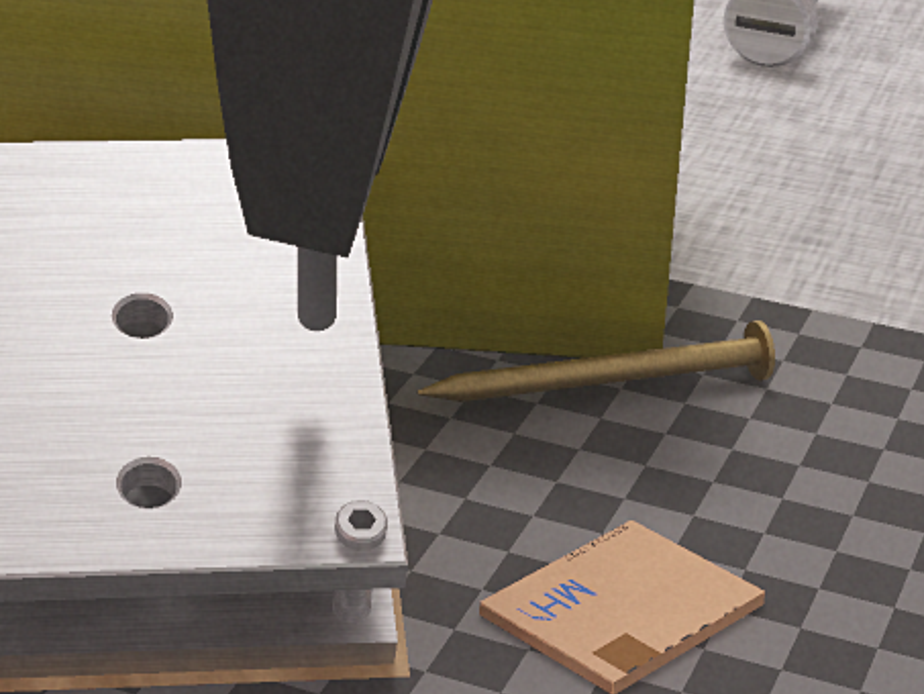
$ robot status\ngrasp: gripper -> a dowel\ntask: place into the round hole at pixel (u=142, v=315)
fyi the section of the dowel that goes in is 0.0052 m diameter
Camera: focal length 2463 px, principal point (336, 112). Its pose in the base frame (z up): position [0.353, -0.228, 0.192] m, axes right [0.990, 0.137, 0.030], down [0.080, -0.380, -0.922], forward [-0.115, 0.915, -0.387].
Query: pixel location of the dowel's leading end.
(316, 314)
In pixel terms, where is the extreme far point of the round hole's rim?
(144, 296)
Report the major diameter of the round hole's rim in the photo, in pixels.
52
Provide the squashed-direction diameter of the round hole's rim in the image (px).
39
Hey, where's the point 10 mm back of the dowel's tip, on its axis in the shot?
(317, 273)
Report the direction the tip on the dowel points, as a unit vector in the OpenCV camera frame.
[-0.01, 0.59, 0.81]
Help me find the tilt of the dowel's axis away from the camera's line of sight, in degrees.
31
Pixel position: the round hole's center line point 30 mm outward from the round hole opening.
(144, 158)
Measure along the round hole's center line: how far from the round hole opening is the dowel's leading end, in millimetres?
9.0 mm
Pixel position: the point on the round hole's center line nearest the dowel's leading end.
(143, 270)
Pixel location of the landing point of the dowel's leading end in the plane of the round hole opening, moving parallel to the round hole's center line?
(313, 359)
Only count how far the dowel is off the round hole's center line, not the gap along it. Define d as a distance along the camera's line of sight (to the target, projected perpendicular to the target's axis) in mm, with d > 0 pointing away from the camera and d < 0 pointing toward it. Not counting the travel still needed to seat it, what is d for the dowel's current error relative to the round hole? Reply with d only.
-6.3
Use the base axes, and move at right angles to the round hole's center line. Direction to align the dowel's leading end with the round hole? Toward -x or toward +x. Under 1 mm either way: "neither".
-x
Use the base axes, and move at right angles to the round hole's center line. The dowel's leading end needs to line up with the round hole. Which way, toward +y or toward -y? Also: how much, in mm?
2.3 mm +y
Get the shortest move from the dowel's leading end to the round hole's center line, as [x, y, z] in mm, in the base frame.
[-23.8, 2.3, 3.0]
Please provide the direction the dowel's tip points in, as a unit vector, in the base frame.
[-0.05, 0.51, -0.86]
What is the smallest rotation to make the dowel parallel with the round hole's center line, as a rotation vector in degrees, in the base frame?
[-11, 1, 1]
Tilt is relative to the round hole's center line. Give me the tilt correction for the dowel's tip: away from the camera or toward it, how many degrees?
Toward the camera, 10°
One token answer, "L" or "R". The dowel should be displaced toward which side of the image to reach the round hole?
L
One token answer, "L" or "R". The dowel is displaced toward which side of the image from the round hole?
R
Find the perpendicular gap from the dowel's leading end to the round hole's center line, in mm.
24.1
